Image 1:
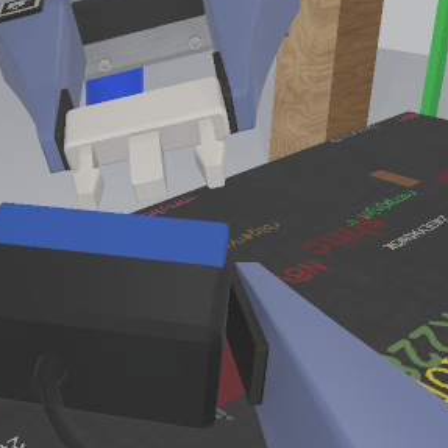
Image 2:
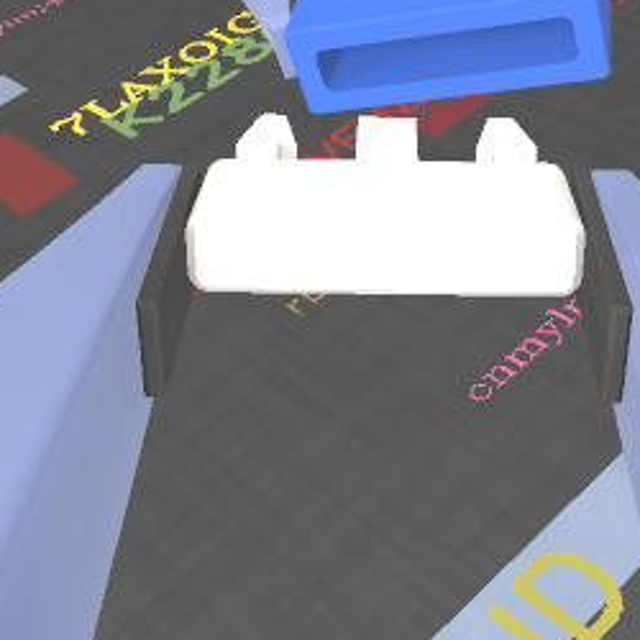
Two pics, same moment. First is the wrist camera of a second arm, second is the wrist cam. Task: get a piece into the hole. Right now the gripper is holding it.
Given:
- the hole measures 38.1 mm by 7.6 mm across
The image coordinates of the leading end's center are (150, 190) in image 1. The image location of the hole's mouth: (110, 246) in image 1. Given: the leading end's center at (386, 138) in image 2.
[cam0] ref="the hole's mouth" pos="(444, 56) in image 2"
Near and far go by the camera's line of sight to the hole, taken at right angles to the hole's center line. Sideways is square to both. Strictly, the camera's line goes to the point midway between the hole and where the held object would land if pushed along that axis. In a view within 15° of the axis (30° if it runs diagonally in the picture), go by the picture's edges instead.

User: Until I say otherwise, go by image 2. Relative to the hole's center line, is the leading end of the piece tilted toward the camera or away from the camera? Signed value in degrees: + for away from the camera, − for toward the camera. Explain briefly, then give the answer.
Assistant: If it were straight, the piece would be seen about 39° from end-on
It's seen about 19° from end-on
Its back end leans 39 - 19 = 20° toward the camera, so its leading end points away from the camera
Answer: 20

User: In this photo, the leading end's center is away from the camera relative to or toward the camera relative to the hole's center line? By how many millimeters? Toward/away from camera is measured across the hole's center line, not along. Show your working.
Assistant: Image 2: leading end at (386, 138), hole at (444, 56)
Image 1: leading end at (150, 190), hole at (110, 246)
Let g be the gap along the axis, d the offset away from image 2's camera, and s the offset to the right in image 2
s ≈ -5.3 mm
In image 2 it looks 11.7 mm out along the axis: 0.57 g + 0.82 d + 0.02 s = 11.7
In image 1 it looks 15.2 mm out along the axis: 0.46 g - 0.62 d - 0.63 s = 15.2
Solving: g = 23.3 mm, d = -1.8 mm
Answer: Toward, 1.8 mm

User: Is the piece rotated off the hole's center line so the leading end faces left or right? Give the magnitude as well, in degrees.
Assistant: Left, 5°

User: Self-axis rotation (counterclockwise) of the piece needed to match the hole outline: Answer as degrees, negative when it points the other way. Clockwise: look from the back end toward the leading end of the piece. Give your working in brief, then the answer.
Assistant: Across its leading end, its midline runs from (259, 136) to (514, 139)
Matched to the hole, that would run from (263, 165) to (511, 110)
So it's rolled about 14° clockwise
Answer: 14
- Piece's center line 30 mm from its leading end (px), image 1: (144, 119)
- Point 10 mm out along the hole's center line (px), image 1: (119, 227)
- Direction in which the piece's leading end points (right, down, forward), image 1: [-0.02, 0.66, -0.75]
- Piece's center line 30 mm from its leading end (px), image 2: (385, 232)
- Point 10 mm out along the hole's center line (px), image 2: (436, 96)
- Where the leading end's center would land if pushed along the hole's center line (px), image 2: (410, 38)
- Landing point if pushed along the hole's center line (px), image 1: (131, 231)
